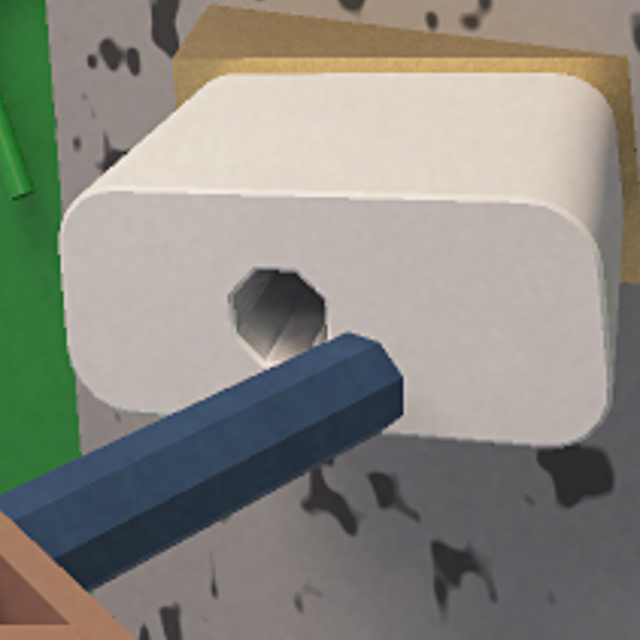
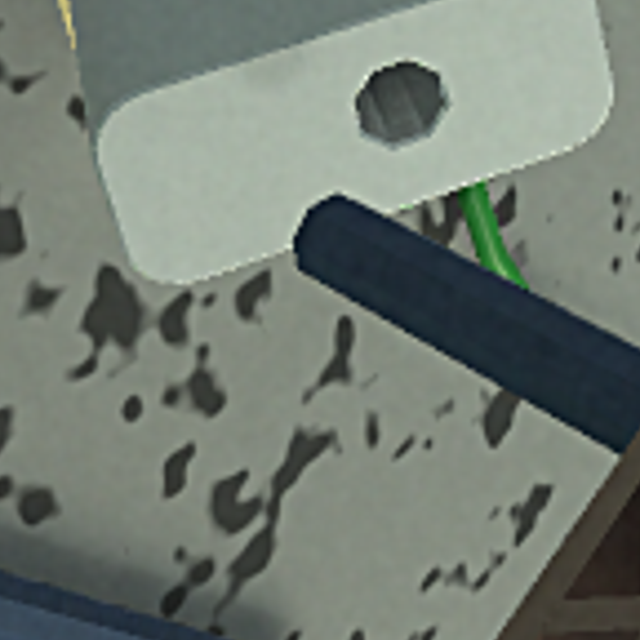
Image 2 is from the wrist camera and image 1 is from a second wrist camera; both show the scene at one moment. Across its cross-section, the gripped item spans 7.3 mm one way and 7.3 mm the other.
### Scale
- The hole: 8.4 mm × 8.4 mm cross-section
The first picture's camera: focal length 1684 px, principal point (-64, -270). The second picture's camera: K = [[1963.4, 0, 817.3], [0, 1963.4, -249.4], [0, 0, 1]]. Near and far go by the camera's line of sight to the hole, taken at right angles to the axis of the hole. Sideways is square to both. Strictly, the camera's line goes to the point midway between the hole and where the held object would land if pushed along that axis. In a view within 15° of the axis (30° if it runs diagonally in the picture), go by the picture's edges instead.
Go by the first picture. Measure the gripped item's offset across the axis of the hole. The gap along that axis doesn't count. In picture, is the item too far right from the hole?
Yes
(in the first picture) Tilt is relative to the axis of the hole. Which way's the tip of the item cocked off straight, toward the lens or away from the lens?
Toward
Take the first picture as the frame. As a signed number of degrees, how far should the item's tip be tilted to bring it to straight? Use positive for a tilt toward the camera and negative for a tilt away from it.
-12.8°
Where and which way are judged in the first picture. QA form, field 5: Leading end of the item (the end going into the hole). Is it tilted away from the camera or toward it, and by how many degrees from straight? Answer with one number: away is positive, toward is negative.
-12.8°
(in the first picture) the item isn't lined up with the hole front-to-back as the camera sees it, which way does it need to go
back, away from the camera
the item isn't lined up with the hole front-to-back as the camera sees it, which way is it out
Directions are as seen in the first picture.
forward, toward the camera
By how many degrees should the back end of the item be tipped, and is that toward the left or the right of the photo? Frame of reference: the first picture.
22.5°, toward the right.
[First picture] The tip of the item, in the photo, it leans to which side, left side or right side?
right
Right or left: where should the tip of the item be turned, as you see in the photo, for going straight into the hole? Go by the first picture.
left
